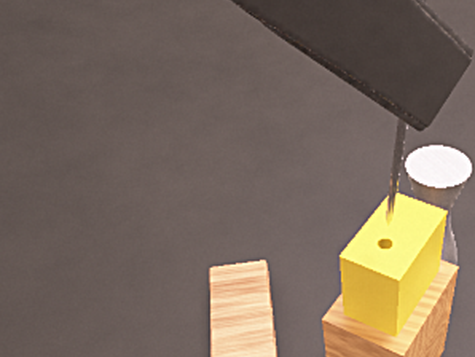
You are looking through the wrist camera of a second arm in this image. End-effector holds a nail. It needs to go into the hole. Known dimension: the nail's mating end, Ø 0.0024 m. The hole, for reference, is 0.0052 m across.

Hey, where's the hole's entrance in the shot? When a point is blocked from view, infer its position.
(385, 243)
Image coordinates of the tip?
(388, 225)
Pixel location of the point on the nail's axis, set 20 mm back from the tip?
(395, 176)
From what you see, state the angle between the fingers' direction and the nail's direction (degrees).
49
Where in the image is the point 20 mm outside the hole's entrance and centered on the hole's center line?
(386, 195)
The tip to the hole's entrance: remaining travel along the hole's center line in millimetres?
11 mm
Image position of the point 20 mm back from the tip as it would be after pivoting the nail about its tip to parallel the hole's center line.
(389, 171)
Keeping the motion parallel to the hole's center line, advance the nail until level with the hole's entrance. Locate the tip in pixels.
(387, 250)
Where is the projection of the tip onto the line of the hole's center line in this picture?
(385, 218)
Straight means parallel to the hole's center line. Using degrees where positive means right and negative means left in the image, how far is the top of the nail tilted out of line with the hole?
4°
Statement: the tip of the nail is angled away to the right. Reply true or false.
false
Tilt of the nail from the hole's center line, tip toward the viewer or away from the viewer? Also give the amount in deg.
5° away
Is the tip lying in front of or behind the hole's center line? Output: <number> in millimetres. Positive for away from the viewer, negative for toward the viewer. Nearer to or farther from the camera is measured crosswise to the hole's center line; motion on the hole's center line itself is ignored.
-3
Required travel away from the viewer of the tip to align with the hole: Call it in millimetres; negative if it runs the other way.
+3
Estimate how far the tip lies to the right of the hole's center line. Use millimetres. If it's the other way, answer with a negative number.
+1
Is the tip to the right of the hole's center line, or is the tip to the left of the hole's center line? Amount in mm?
1 mm right
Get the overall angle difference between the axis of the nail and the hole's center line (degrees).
7
